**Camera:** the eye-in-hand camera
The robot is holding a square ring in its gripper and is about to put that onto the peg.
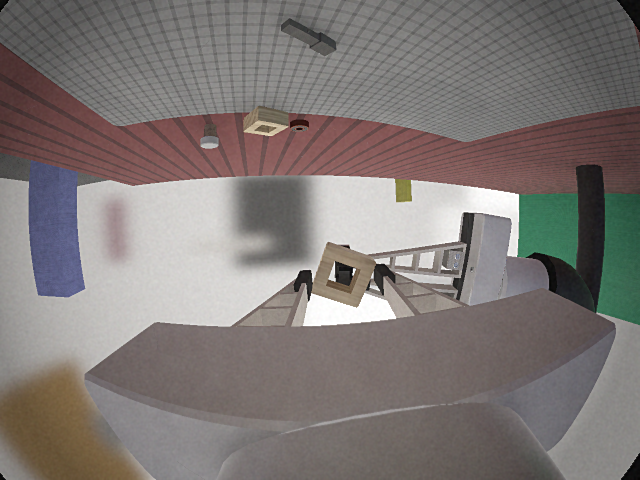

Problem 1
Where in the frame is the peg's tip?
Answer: [344, 276]
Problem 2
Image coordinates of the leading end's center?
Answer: [342, 271]
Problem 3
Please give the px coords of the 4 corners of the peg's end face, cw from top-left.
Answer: [338, 270], [349, 270], [349, 281], [338, 281]
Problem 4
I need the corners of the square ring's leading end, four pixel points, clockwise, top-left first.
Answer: [327, 241], [372, 256], [355, 299], [311, 285]
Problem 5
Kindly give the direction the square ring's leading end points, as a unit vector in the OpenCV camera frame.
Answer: [0.07, -0.15, 0.99]
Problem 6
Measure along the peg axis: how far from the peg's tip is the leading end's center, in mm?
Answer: Unclear at this size: roughly 0 to 16 mm. A closer look would help.
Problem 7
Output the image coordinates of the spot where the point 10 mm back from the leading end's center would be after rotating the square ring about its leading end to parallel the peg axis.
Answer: [342, 274]
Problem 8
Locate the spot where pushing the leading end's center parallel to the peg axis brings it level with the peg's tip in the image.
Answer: [342, 269]
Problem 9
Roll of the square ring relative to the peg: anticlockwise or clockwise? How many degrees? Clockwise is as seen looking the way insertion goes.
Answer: Clockwise, 19°
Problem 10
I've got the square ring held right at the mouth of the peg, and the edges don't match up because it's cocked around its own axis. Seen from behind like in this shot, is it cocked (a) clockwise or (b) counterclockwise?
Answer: a
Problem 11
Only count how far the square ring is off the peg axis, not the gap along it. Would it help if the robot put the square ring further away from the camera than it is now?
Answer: Yes
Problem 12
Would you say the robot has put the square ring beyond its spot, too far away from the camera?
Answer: No
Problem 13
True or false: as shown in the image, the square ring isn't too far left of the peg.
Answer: False
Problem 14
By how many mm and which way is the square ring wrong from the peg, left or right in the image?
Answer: 1.7 mm left
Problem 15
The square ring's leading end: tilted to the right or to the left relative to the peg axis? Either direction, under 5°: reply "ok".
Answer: ok
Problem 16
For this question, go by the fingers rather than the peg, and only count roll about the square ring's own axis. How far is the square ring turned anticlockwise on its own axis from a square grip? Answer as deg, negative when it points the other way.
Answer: -24
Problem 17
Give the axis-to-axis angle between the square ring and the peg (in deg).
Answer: 3°
